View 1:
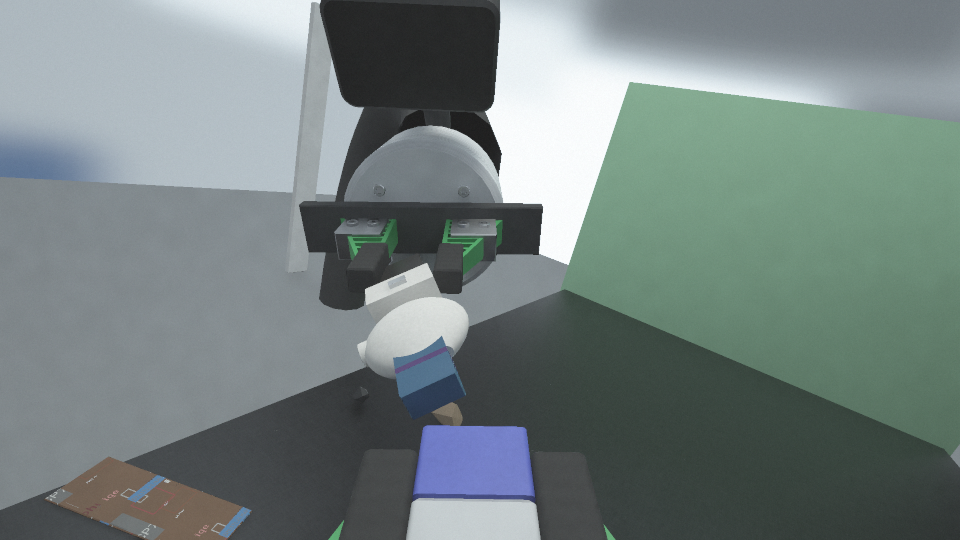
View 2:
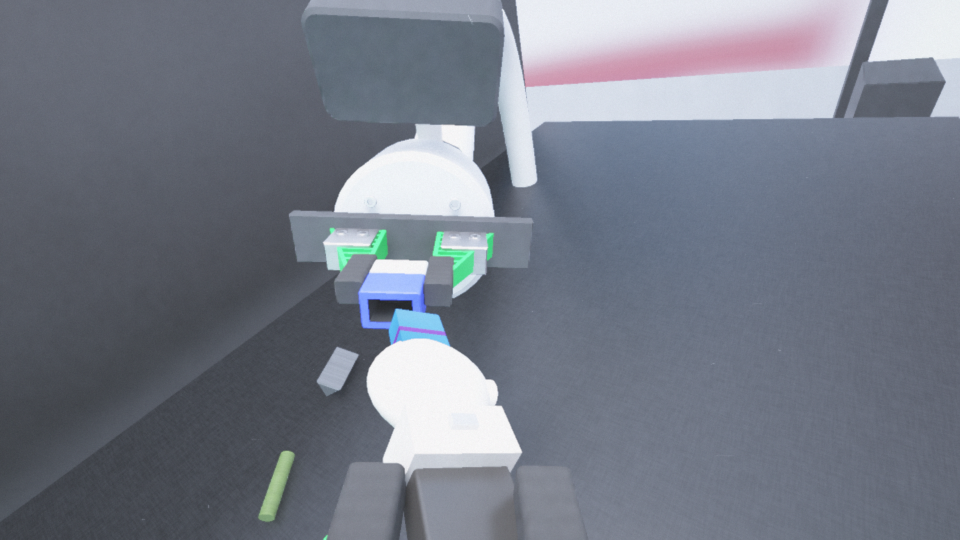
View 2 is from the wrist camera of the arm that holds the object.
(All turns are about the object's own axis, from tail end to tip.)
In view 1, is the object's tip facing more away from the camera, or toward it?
Toward
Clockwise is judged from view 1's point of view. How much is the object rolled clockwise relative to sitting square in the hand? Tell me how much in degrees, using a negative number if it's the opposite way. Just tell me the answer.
-19
